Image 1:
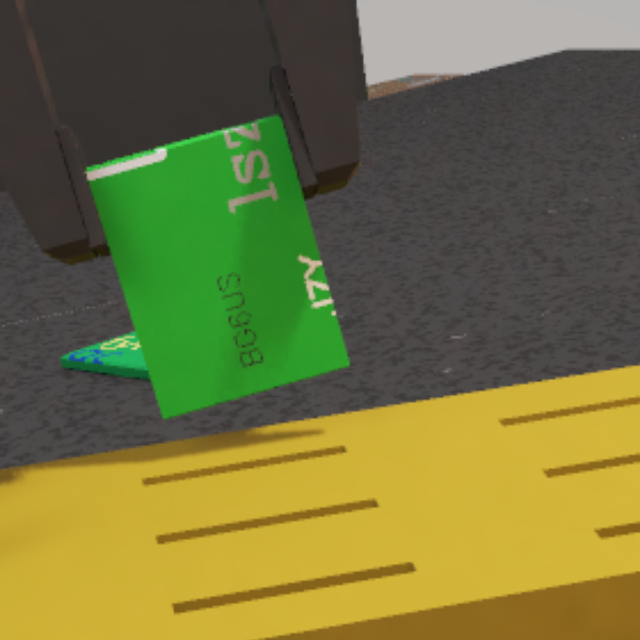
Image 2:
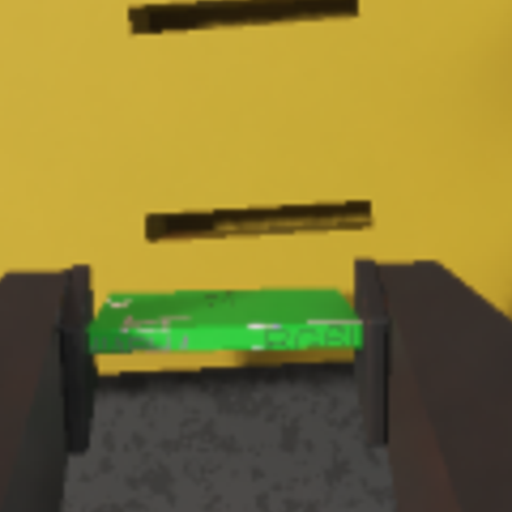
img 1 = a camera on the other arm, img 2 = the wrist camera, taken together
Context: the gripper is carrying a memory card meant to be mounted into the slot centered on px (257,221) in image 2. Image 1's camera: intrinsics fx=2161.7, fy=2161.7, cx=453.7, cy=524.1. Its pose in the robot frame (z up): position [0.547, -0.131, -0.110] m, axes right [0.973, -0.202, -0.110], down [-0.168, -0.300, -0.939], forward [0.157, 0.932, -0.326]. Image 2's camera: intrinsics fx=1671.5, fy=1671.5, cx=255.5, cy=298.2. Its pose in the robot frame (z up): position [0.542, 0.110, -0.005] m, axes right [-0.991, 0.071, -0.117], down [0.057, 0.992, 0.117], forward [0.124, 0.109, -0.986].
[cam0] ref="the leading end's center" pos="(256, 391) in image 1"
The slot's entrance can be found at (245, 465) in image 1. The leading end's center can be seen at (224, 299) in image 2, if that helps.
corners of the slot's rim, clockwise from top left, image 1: (141, 478), (343, 445), (347, 452), (143, 486)
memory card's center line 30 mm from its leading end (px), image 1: (187, 158)
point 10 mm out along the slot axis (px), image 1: (233, 386)
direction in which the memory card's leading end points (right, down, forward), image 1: [0.24, 0.91, 0.35]
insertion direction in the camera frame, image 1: [0.11, 0.94, 0.33]
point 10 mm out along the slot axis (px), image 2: (246, 228)
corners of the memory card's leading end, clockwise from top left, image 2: (110, 292), (336, 287), (337, 306), (110, 312)
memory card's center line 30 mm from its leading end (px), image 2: (224, 336)
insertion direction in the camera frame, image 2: [0.12, -0.12, 0.99]
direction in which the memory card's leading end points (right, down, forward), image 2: [-0.02, -0.11, 0.99]
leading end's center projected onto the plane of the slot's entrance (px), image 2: (232, 292)
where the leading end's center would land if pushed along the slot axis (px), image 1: (264, 444)
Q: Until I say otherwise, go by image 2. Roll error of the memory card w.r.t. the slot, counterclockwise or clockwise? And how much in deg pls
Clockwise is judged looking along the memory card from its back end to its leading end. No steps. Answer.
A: clockwise, 3°
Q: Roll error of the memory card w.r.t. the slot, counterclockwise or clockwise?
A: clockwise
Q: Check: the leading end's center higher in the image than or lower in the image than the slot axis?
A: lower
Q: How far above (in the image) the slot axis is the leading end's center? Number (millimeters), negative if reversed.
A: -7.8
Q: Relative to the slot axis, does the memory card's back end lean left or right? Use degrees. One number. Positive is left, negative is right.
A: -8
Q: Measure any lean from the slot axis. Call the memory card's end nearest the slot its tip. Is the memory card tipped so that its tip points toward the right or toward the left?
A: Its tip points toward the left.
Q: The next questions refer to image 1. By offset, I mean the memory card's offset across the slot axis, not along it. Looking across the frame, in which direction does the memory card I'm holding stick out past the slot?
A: To the right.
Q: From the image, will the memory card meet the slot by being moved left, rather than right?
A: Yes
